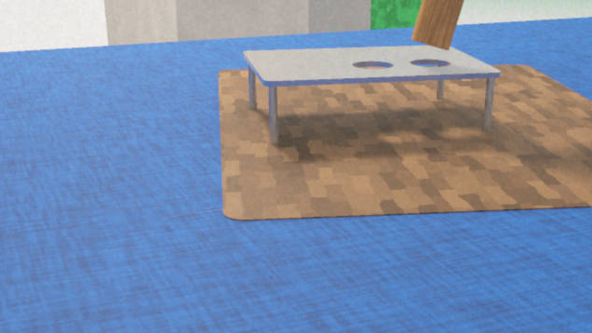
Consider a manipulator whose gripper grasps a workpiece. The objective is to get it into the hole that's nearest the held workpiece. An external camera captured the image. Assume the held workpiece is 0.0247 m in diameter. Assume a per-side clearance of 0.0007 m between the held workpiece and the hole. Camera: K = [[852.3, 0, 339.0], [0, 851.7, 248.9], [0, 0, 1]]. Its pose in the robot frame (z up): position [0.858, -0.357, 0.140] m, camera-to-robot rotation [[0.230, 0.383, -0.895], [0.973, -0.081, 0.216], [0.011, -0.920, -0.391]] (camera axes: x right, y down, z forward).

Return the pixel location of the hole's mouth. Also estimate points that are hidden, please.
(430, 63)

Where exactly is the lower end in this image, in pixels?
(429, 45)

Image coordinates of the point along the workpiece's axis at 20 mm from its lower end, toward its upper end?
(439, 13)

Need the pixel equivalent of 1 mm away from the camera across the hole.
0.3

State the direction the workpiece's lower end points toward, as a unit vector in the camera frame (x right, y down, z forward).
[-0.28, 0.93, 0.23]

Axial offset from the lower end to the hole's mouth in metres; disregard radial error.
0.0122 m

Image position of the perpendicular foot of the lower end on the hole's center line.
(431, 43)

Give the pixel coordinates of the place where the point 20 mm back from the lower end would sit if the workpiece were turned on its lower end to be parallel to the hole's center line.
(431, 12)

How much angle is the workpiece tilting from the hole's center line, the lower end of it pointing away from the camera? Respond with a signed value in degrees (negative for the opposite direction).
-11

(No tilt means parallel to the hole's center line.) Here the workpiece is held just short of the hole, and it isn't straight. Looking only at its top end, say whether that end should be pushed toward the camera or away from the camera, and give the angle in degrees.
Toward the camera, 11°

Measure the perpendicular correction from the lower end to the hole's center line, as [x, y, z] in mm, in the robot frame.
[-4.8, 2.8, 0.0]

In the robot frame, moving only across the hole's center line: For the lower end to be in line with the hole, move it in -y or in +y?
+y

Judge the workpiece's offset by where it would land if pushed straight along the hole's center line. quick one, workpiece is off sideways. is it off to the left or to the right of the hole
to the left

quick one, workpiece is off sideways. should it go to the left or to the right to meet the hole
to the right

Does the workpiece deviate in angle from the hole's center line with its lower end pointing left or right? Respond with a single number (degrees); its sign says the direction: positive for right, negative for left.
-14

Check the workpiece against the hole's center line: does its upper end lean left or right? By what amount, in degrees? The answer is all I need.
Right, 14°

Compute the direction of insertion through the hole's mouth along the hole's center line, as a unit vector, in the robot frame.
[0.00, 0.00, -1.00]

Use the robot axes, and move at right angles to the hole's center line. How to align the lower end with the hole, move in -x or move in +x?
-x

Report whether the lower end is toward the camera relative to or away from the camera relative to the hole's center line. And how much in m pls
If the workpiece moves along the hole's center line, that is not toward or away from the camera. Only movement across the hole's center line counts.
Unclear from this view: probably between 0.0080 m toward and 0.0070 m away. I'd look again from closer, or from another side.

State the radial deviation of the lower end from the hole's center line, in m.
0.0056 m
